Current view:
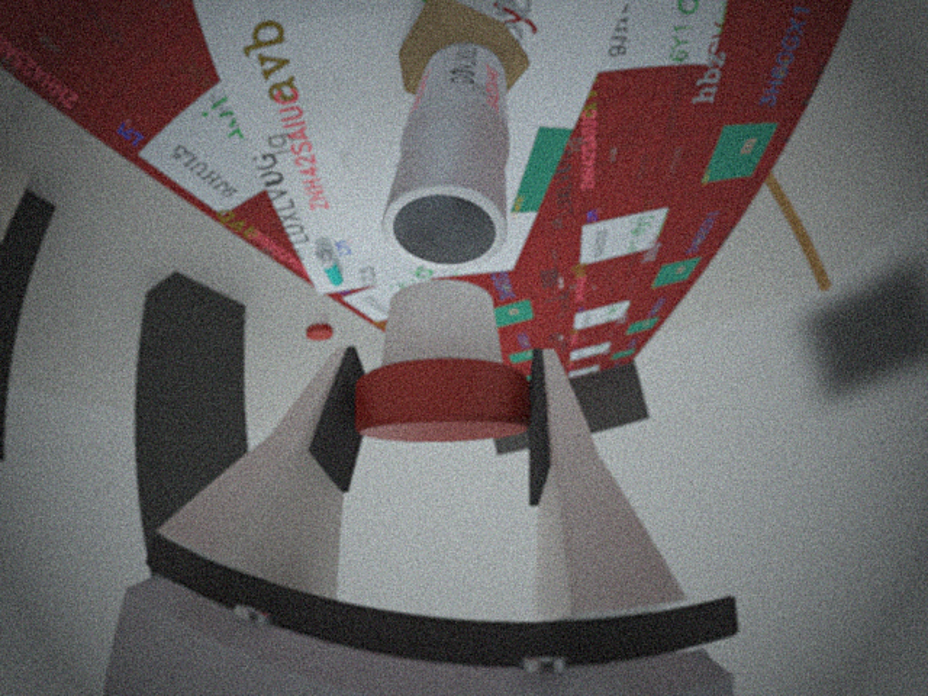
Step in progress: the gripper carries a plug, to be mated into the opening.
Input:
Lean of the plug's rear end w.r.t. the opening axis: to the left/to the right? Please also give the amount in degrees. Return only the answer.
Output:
6° right
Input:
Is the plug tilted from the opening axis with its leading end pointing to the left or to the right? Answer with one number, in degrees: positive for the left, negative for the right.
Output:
6
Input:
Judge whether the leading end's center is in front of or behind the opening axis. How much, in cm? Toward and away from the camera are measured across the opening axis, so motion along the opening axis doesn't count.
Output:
0.10 cm behind
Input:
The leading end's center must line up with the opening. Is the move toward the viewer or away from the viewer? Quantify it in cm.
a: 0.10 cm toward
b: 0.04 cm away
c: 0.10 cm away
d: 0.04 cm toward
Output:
a
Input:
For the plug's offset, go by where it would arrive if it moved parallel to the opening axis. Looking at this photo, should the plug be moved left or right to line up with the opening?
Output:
It should be moved left.
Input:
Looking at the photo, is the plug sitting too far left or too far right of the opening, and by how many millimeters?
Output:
Too far right, 1.1 mm
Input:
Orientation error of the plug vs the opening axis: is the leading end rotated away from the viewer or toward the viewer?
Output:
toward
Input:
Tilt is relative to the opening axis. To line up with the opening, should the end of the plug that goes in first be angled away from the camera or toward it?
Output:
away
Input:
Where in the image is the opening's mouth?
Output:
[444, 233]
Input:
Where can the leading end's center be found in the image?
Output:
[440, 305]
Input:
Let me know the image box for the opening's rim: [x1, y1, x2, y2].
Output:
[392, 194, 495, 264]
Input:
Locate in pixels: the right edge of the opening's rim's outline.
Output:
[495, 239]
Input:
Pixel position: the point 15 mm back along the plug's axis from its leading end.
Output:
[442, 374]
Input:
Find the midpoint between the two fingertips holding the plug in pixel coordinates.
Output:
[445, 374]
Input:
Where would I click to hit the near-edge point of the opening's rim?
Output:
[448, 194]
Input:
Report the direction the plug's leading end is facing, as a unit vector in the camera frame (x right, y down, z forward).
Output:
[-0.04, -0.94, 0.34]
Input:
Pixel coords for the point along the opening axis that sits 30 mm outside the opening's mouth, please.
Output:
[431, 345]
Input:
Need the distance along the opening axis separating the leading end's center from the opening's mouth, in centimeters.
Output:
2.01
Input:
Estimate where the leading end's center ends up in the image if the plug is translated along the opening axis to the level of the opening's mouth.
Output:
[448, 236]
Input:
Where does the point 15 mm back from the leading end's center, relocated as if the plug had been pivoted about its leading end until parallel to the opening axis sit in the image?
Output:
[434, 371]
